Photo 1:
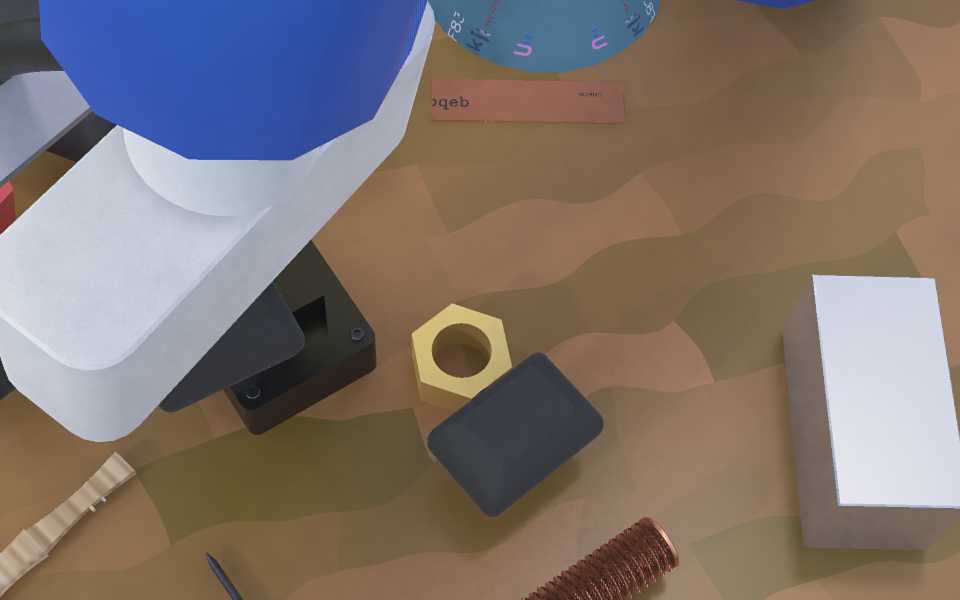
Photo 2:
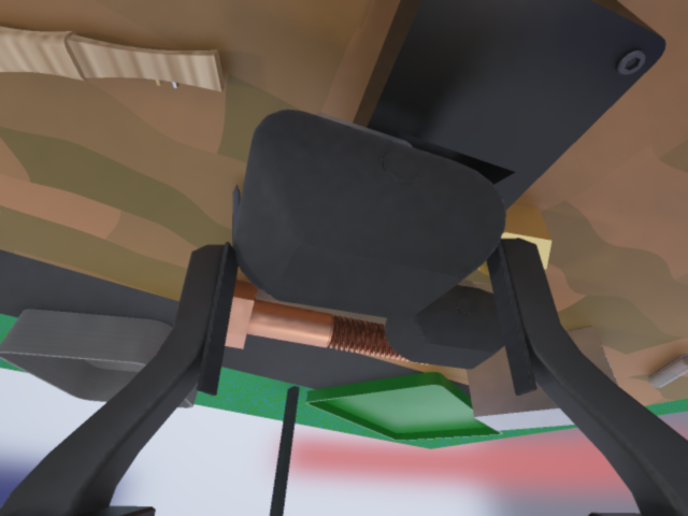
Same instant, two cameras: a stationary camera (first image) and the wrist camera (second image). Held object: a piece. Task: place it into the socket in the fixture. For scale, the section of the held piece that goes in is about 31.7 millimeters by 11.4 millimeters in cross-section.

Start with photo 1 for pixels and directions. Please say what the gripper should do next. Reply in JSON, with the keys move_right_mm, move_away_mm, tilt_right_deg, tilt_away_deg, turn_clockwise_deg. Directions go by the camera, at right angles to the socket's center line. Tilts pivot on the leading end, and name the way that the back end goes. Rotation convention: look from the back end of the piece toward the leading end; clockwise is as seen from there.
{"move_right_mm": 26.7, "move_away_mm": 6.1, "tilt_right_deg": -5, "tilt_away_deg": 2, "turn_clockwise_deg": -2}
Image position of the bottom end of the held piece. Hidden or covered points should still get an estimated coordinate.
x=215, y=367
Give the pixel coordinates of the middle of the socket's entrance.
x=289, y=335
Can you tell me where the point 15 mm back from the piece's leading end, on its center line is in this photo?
x=213, y=349
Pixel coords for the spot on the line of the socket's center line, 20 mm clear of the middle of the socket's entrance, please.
x=284, y=309
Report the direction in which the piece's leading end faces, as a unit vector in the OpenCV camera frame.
[-0.13, 0.44, 0.89]
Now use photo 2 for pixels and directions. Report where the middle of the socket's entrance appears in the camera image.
x=445, y=172
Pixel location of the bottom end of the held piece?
x=358, y=140
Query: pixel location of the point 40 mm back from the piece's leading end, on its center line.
x=362, y=273
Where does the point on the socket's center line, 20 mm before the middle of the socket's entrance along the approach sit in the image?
x=455, y=224
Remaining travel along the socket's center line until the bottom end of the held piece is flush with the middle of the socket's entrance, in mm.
1 mm
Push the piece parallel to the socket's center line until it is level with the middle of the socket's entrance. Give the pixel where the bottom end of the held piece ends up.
x=358, y=137
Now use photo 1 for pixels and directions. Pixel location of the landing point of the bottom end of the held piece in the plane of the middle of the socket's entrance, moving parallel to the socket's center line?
x=215, y=369
